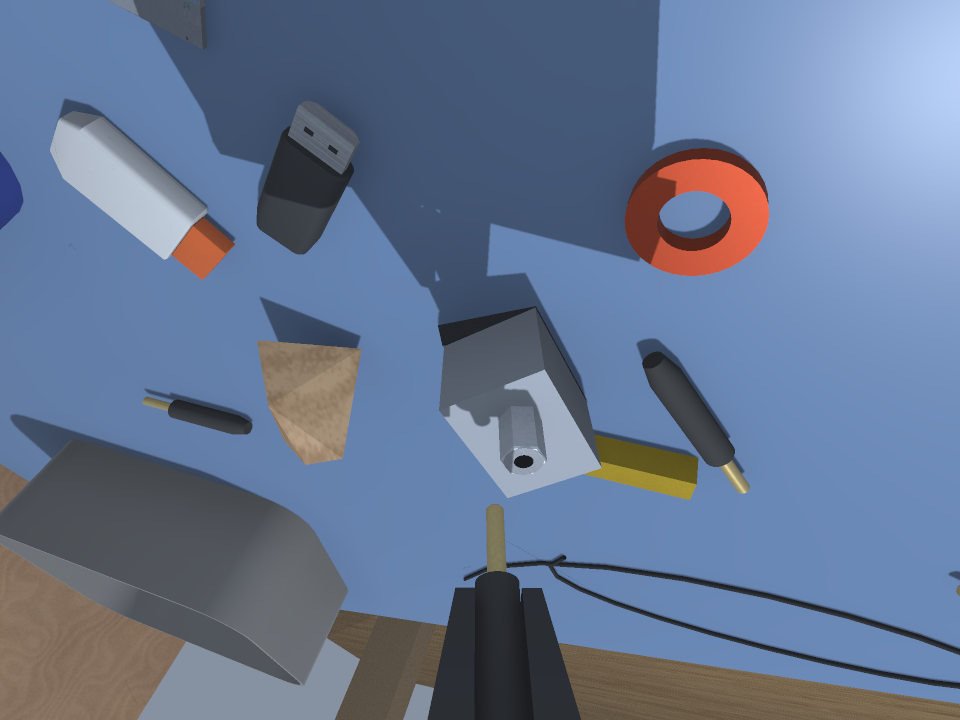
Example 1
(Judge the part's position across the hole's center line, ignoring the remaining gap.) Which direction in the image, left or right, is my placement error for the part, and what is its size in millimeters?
Left, 7.1 mm
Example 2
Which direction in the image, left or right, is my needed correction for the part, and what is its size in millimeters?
Right, 7.1 mm
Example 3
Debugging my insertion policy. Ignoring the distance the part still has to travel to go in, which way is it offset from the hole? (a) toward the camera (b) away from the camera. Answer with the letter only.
b
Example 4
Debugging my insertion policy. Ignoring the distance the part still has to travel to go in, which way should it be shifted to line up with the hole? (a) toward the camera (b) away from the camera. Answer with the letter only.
a
